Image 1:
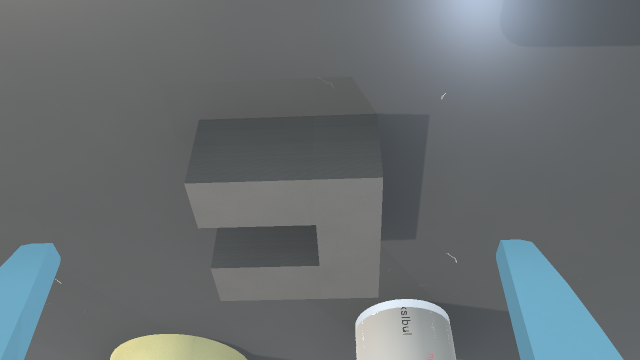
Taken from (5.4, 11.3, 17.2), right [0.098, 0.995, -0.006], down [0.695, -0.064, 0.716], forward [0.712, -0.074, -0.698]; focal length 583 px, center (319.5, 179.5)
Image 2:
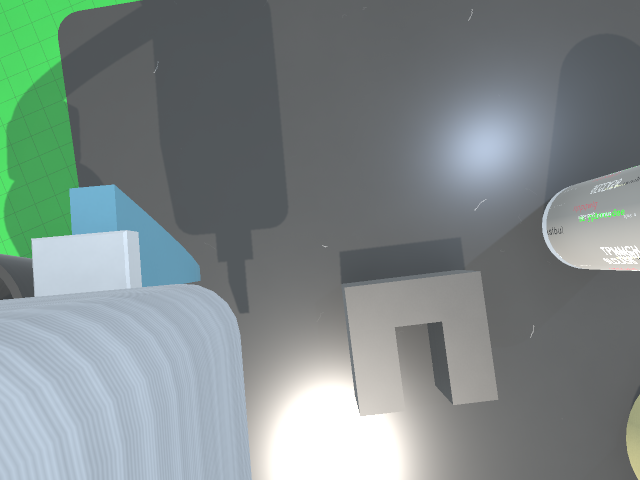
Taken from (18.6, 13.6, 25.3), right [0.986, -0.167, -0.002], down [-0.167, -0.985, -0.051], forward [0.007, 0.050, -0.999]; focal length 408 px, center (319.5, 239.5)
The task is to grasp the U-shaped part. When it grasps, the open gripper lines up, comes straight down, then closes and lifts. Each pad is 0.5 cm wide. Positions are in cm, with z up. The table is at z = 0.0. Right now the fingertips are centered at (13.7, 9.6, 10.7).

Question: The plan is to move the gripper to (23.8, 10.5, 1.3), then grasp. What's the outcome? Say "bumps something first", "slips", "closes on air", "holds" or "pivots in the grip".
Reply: holds

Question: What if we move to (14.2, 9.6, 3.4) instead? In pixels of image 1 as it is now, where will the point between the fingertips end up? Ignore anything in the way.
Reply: (294, 45)

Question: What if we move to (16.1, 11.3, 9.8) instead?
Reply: (372, 277)

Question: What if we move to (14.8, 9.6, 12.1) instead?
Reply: (281, 347)

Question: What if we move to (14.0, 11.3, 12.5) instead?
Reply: (372, 341)
